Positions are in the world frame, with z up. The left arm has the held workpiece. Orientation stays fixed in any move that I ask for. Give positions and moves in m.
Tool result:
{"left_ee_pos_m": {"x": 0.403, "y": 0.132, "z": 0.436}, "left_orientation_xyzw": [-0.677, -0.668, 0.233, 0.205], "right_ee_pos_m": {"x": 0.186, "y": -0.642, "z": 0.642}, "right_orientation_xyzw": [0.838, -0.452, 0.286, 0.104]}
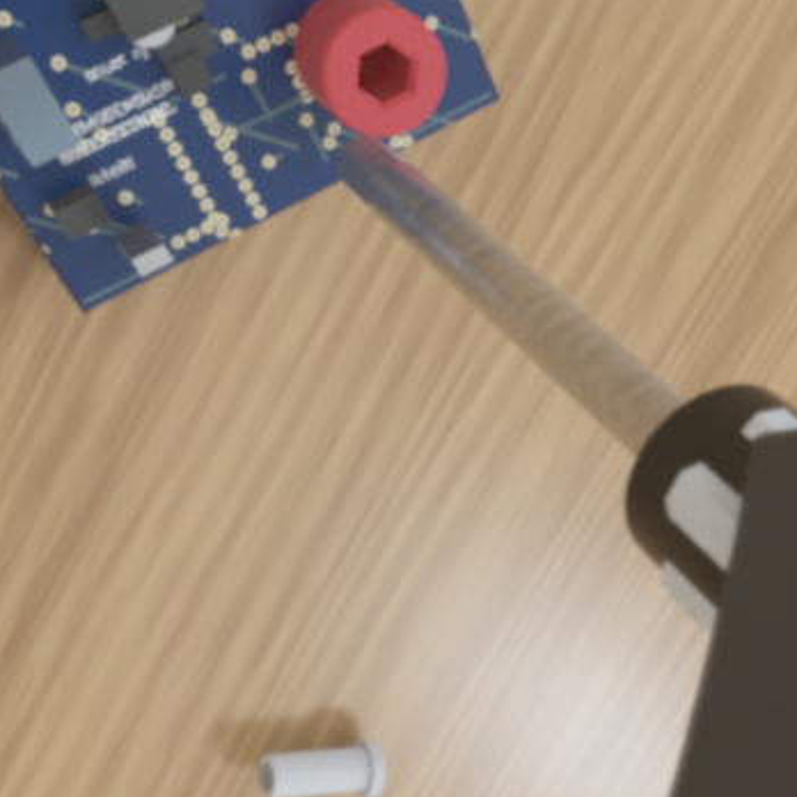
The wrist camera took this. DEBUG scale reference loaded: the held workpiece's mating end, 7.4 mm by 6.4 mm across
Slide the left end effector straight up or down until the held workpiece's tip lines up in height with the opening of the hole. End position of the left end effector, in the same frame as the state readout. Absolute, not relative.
{"x": 0.403, "y": 0.132, "z": 0.428}
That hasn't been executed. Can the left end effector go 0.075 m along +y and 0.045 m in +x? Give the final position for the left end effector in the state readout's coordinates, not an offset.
{"x": 0.448, "y": 0.207, "z": 0.436}
